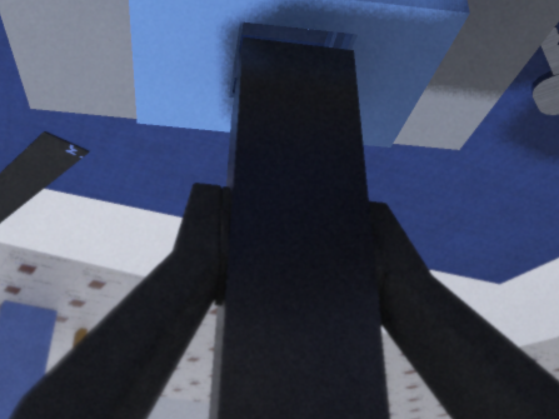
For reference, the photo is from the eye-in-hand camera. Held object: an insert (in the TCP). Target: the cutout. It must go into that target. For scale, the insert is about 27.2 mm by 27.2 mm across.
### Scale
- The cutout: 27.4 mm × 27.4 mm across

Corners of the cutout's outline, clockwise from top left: (243,24), (353,36), (327,105), (232,95)
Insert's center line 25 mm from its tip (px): (288,158)
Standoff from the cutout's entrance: 6 mm
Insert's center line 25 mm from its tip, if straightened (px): (288,165)
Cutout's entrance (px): (288,68)

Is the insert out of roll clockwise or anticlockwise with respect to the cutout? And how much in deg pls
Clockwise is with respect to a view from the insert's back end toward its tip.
0°
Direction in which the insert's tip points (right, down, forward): [0.05, -0.81, 0.59]
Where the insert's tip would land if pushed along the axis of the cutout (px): (288,68)
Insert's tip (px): (288,84)

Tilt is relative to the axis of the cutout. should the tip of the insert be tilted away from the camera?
no

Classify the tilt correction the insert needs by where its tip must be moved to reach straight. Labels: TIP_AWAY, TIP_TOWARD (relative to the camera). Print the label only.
TIP_TOWARD

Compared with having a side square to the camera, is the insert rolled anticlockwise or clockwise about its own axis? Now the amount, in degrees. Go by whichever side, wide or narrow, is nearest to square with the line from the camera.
10° clockwise

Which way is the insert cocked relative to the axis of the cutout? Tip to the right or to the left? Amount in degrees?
0°
